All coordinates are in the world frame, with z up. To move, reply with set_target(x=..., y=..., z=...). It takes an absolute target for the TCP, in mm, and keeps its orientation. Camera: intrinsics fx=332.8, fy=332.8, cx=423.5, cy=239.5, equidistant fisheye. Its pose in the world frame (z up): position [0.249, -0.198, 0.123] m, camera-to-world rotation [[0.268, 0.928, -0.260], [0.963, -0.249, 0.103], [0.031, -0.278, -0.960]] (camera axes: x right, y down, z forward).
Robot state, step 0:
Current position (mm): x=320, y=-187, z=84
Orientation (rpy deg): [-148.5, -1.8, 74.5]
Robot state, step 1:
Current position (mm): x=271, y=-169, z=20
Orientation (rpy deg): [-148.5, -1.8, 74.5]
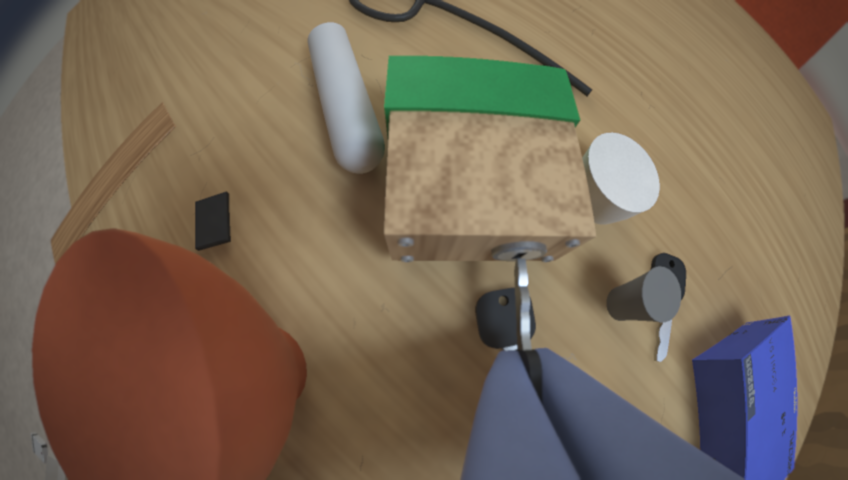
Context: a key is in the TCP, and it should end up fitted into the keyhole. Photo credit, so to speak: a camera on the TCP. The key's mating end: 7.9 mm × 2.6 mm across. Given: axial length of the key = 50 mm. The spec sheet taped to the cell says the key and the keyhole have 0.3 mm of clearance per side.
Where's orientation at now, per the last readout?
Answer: [-148.5, -1.8, 74.5]
